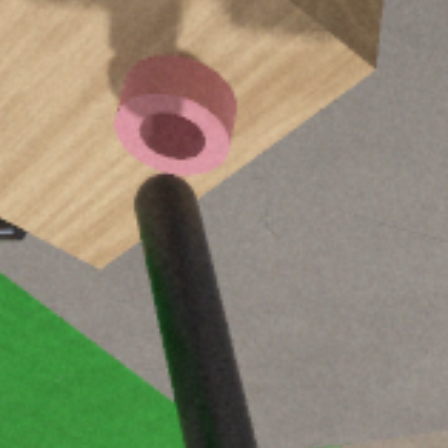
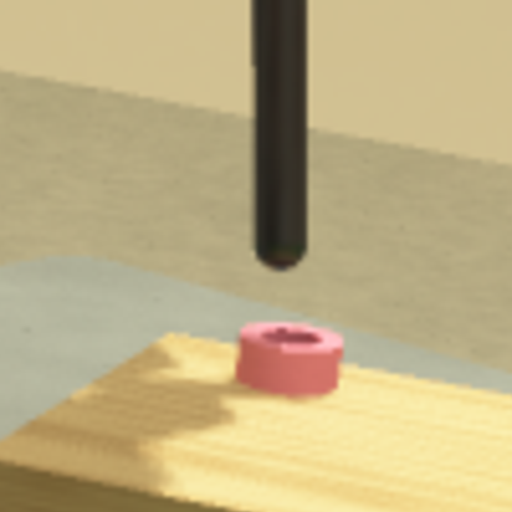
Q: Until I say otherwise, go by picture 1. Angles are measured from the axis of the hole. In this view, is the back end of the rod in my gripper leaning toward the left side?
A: No

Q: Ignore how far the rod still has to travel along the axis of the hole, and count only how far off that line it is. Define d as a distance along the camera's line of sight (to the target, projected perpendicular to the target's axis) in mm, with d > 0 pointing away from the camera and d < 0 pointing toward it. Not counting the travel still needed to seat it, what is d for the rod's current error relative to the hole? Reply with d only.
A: -2.8

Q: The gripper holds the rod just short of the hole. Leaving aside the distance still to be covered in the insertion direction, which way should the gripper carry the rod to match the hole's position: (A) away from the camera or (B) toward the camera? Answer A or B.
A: A

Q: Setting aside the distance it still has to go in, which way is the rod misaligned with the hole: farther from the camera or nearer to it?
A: Nearer
